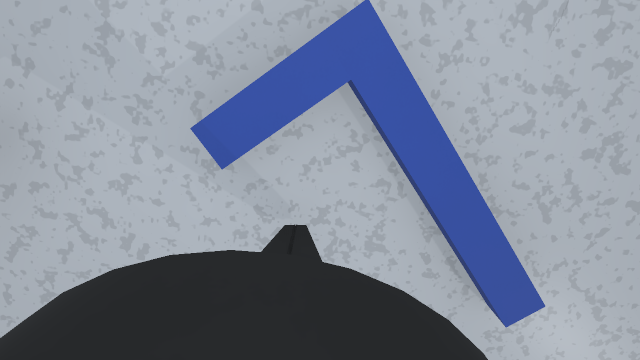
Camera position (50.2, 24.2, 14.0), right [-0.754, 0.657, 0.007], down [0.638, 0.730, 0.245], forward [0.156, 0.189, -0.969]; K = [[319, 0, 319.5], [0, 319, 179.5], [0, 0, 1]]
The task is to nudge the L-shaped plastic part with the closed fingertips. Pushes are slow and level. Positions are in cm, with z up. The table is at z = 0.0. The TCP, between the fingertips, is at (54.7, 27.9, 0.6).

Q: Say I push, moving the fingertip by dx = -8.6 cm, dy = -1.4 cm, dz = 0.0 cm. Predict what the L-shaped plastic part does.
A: It slides, and turns clockwise by about 20° (seen from above).
